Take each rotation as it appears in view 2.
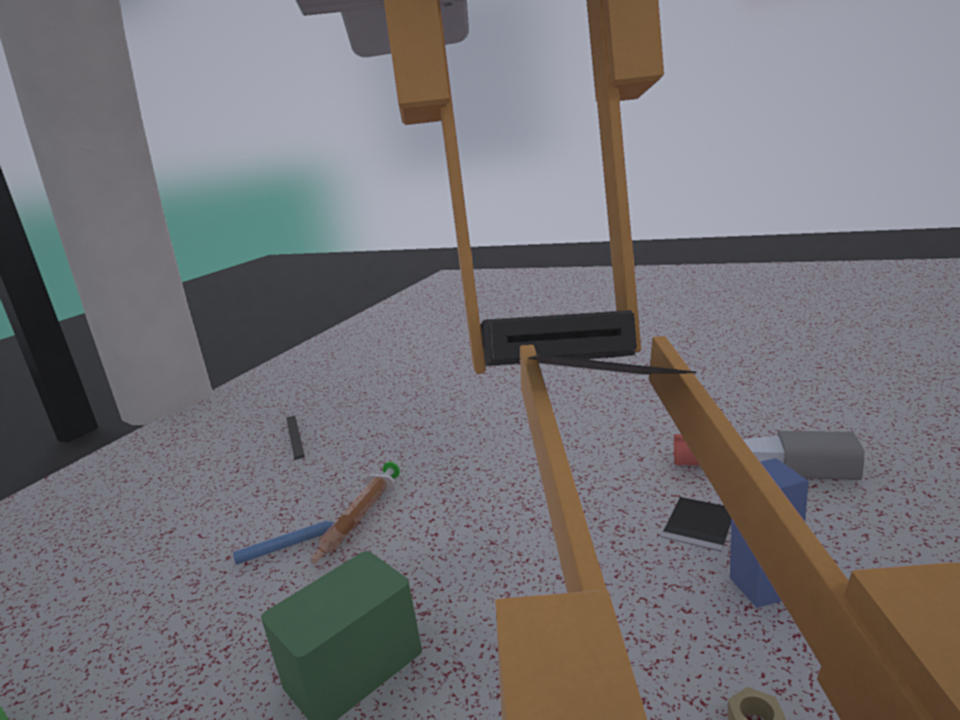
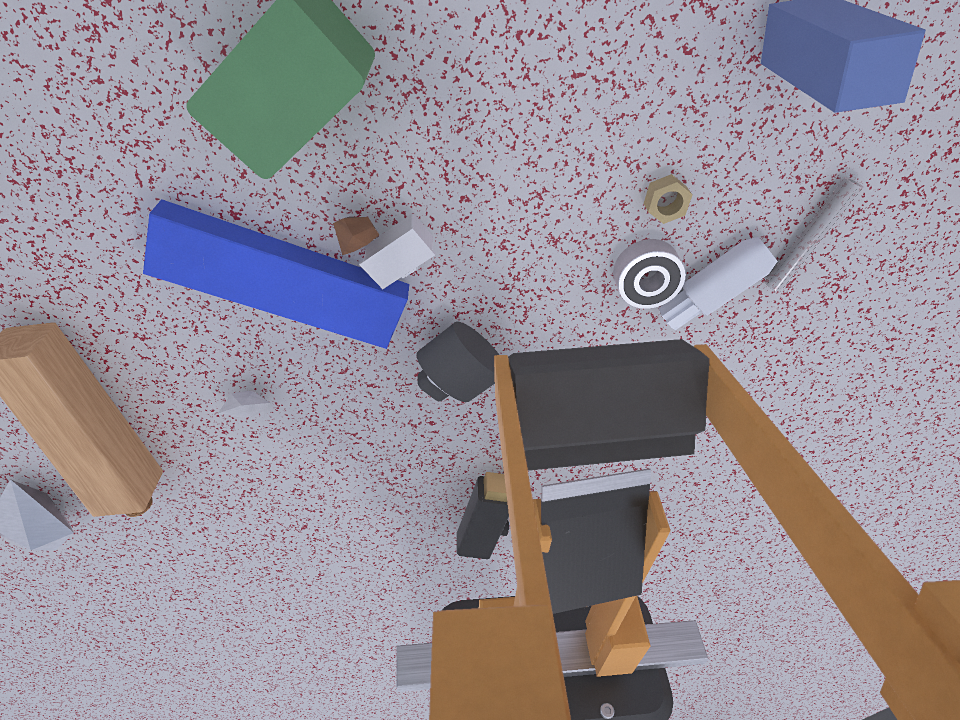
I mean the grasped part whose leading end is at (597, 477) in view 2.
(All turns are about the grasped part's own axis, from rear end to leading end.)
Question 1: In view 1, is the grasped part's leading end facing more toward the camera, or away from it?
away
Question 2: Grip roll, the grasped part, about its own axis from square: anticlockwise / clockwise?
anticlockwise
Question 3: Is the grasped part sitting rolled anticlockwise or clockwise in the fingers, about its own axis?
anticlockwise
